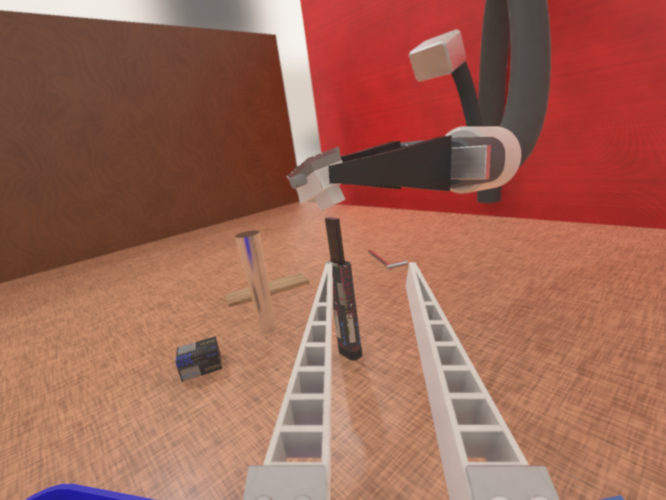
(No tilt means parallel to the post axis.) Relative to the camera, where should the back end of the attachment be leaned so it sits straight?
Toward the camera
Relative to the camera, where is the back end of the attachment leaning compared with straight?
Away from the camera
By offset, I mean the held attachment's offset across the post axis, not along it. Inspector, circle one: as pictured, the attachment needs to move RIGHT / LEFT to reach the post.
Left
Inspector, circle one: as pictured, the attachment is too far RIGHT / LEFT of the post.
Right
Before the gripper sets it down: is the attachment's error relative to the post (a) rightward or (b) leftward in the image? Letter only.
a
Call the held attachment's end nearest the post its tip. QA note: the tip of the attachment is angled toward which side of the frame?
Right
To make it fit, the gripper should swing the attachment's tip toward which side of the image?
Left
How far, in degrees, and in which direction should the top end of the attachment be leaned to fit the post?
18° to the right
